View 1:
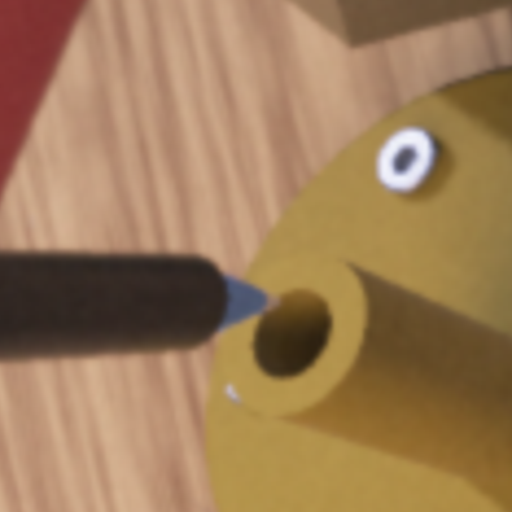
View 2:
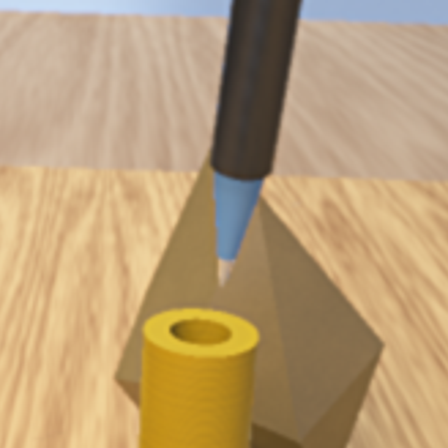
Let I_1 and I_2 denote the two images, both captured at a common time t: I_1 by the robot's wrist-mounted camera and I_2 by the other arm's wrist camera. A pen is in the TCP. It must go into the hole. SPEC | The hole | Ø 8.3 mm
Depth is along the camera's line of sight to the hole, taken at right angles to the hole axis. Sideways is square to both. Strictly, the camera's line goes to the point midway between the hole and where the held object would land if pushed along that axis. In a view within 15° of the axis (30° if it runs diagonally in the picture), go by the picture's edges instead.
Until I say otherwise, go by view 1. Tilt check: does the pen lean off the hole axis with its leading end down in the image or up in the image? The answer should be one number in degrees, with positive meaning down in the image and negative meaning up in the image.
-9
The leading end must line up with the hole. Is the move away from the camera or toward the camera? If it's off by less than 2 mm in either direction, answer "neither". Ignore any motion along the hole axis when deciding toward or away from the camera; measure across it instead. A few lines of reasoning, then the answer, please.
View 1: leading end at x=276, y=301, hole at x=291, y=334
View 2: leading end at x=222, y=284, hole at x=200, y=331
Let g be the gap along the axis, d the offset away from view 1's camera, and s the offset downward in view 1
s ≈ -2.1 mm
In view 1 it looks 2.6 mm out along the axis: 0.56 g + 0.83 d + 0.01 s = 2.6
In view 2 it looks 6.2 mm out along the axis: 0.91 g + 0.27 d - 0.31 s = 6.2
Solving: g = 6.5 mm, d = -1.2 mm
So: neither
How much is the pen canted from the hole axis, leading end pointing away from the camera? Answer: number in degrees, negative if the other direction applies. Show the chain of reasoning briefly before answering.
Leading end at x=276, y=301
30 mm back along its center line: x=114, y=304
If it were straight, that would be at x=74, y=220
The difference has a component of 61.8 px toward the camera
At about 9.5 px/mm, that's 61.8 / 9.5 = 6.5 mm
Its rear end leans asin(6.5 / 30) = 13° that way, so its leading end points away from the camera
So: 13
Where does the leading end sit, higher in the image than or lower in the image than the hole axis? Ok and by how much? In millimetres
2.1 mm higher
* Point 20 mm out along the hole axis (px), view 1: x=169, y=287
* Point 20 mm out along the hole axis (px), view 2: x=210, y=184
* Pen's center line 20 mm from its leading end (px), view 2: x=243, y=150
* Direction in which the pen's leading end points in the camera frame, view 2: [-0.06, 0.85, 0.52]
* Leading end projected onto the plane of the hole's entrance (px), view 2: x=219, y=330
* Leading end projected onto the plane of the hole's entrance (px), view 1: x=313, y=316
